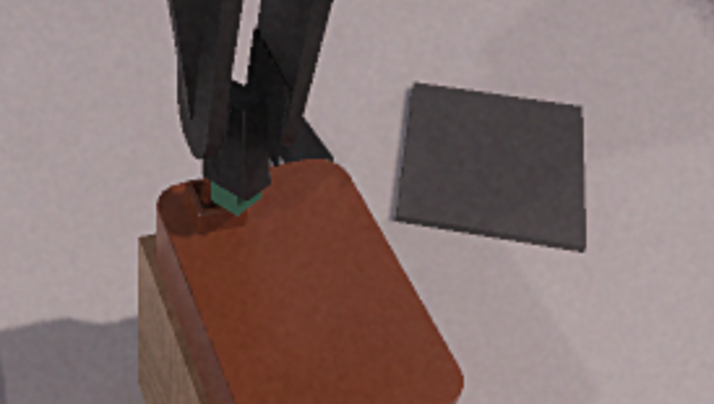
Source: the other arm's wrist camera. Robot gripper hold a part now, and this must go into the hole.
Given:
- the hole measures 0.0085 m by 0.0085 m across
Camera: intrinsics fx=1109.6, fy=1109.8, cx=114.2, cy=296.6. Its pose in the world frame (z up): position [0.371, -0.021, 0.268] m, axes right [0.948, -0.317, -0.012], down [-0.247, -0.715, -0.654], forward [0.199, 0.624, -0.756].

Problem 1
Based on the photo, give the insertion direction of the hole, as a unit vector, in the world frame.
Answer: [0.00, 0.00, -1.00]

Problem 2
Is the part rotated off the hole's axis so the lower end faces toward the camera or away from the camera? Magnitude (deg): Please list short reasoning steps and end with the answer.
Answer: Lower end at [236, 200]
20 mm back along its center line: [234, 124]
If it were straight, that would be at [243, 127]
The difference has a component of 3.2 px away from the camera
At about 3.27 px/mm, that's 3.2 / 3.27 = 1.0 mm
Its top leans asin(1.0 / 20) = 3° that way, so its lower end points toward the camera
Answer: toward, 3°

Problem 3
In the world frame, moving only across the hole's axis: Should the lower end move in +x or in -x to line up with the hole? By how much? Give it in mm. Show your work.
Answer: Move right ≈ -4.4 mm, along [0.90, -0.43, 0.00]
Move away from the camera ≈ 2.8 mm, along [0.43, 0.90, 0.00]
x: -4.4 × 0.9 + 2.8 × 0.43 = -2.8 mm
Answer: -x, 2.8 mm

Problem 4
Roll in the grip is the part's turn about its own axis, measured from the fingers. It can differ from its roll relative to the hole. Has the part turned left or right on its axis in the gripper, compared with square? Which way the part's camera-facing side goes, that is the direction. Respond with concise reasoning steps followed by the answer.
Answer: Across its lower end, its midline runs from [223, 192] to [249, 207]
Square in the fingers, that would run from [231, 189] to [242, 211]
So it's rolled about 29° right
Answer: right

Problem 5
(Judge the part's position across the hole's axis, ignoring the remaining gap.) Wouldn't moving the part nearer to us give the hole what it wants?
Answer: No

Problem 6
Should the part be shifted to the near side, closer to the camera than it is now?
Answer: No

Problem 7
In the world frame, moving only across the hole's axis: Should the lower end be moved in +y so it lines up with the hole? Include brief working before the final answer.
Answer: Move right ≈ -4.4 mm, along [0.90, -0.43, 0.00]
Move away from the camera ≈ 2.8 mm, along [0.43, 0.90, 0.00]
y: -4.4 × -0.43 + 2.8 × 0.9 = 4.4 mm
Answer: yes

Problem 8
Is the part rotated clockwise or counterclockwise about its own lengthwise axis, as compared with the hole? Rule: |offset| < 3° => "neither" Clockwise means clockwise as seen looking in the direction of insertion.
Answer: counterclockwise

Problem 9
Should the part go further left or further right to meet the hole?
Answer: left

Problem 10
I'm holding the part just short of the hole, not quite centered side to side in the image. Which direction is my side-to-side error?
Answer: Rightward.

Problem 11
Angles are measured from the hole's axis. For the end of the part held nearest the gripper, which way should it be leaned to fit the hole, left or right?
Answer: right

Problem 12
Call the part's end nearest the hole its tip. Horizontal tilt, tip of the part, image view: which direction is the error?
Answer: Right

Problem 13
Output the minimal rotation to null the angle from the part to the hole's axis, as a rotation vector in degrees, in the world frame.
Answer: [5, 3, 0]
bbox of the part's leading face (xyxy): [211, 184, 261, 216]
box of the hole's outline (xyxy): [191, 176, 241, 209]
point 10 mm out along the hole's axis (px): [219, 158]
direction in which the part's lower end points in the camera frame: [0.10, 0.70, 0.71]
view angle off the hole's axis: 46°
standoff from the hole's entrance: 1.1 mm
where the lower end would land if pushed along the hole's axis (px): [236, 203]
